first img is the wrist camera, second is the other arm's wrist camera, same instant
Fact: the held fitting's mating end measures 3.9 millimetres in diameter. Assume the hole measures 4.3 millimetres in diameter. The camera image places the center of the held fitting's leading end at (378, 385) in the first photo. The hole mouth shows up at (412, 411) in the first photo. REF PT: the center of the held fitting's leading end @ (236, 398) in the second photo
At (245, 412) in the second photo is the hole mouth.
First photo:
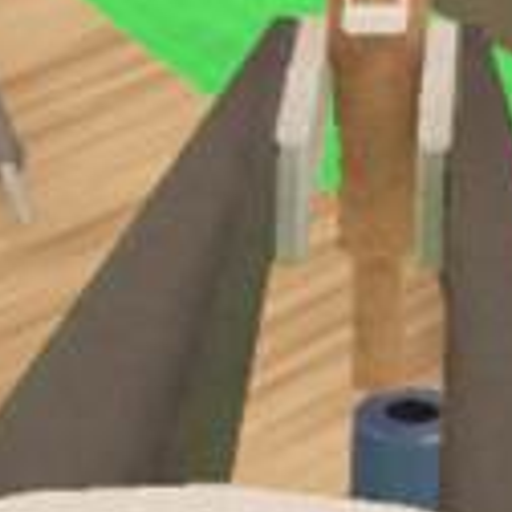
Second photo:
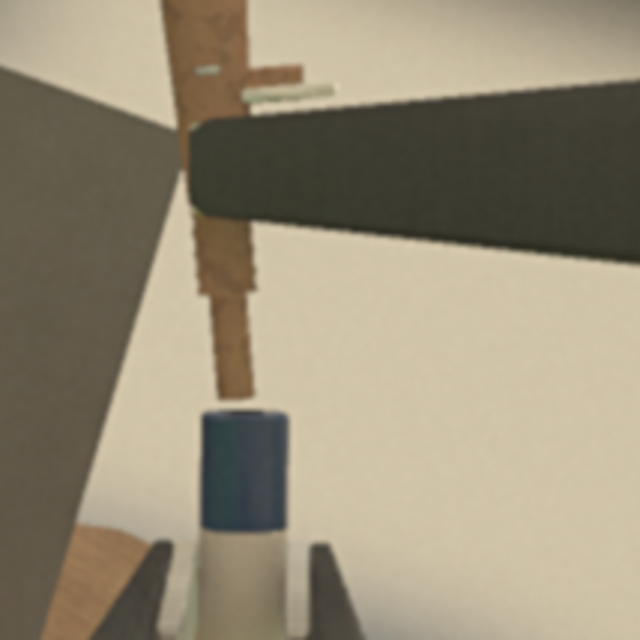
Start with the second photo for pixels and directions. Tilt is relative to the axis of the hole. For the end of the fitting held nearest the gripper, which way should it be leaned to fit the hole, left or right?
right

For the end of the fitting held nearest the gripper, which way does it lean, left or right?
left

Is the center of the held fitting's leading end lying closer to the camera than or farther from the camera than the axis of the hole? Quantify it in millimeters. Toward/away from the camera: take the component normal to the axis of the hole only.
3 mm closer

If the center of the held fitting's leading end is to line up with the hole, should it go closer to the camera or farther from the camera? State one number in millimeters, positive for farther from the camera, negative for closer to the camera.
3

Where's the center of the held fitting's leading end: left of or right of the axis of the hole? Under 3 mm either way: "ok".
ok

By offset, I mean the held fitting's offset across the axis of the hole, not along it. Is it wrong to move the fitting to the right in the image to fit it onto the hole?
No

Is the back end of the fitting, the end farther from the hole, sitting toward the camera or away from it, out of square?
Toward the camera

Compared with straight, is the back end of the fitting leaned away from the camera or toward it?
Toward the camera
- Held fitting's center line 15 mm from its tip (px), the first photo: (378, 189)
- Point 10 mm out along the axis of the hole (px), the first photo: (418, 285)
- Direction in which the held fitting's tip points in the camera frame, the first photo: [0.00, 1.00, 0.09]
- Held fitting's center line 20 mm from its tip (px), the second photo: (220, 200)
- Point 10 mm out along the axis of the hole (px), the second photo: (246, 314)
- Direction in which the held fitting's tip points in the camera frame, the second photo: [0.08, 0.99, 0.08]
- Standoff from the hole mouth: 2 mm
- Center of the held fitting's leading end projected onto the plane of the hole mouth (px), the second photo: (236, 415)
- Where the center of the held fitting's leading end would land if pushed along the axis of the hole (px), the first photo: (377, 405)
